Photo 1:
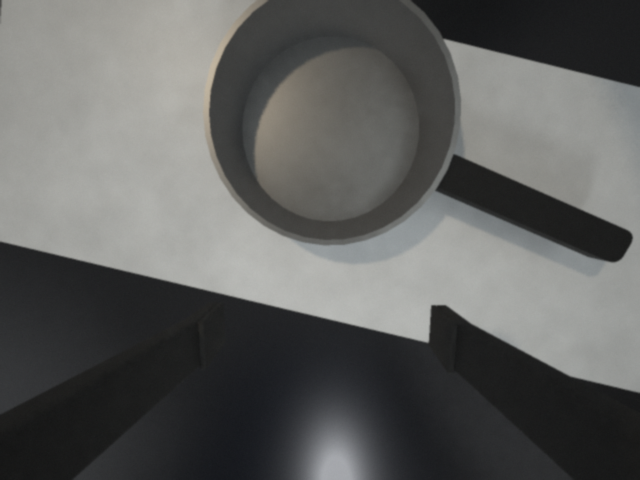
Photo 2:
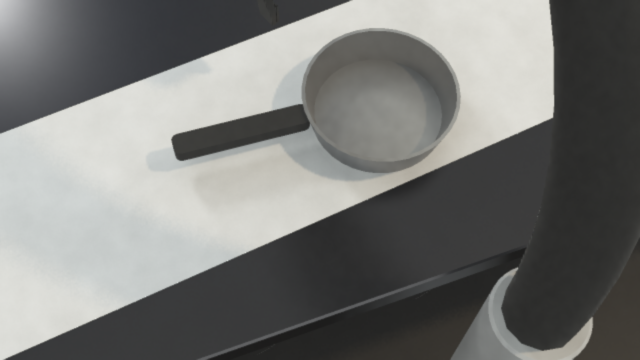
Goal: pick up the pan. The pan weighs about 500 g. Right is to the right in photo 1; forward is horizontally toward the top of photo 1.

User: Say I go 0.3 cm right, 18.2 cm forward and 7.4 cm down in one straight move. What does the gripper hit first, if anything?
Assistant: The pan
